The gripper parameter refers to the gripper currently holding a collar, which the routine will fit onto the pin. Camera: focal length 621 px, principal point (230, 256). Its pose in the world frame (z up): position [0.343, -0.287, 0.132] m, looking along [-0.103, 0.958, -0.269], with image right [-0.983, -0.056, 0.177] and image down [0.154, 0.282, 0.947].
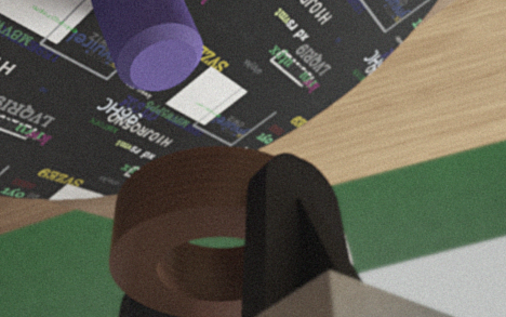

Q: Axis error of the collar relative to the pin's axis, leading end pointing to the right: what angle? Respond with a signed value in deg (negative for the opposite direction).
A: 18.3
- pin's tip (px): (163, 66)
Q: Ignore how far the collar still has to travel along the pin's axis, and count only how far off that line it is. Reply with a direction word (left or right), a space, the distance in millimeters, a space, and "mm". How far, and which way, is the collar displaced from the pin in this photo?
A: left 0.9 mm
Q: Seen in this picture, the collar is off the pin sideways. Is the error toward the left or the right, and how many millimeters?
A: Toward the left, 0.9 mm
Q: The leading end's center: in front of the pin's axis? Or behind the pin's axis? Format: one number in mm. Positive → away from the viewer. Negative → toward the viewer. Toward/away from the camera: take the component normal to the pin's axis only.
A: 0.2
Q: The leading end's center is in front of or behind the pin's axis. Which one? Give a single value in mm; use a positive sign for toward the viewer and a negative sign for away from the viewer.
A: -0.2
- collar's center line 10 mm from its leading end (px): (220, 265)
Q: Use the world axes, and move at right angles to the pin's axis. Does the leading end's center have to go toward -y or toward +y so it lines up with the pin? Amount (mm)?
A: 0.3 mm -y
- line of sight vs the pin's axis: 50.5°
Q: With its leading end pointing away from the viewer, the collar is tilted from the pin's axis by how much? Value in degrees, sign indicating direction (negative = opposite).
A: 12.5
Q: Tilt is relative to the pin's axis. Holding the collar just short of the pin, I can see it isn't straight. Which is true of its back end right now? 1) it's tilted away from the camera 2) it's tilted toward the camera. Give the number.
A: 2
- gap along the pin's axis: 33.6 mm
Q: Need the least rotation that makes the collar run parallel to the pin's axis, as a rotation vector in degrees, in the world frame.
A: [-8, -20, -4]
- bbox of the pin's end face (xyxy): [130, 39, 196, 90]
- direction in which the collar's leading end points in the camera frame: [0.00, -0.85, 0.53]
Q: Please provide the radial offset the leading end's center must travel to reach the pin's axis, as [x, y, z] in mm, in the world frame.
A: [-0.8, -0.3, -0.2]
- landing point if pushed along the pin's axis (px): (159, 68)
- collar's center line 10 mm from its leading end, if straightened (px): (241, 265)
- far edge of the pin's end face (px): (172, 86)
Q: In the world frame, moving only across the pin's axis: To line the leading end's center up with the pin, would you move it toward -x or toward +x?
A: -x
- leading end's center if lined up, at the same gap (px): (225, 213)
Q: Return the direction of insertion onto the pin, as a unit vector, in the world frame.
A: [0.18, 0.13, -0.98]
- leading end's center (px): (220, 215)
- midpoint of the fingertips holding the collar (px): (216, 231)
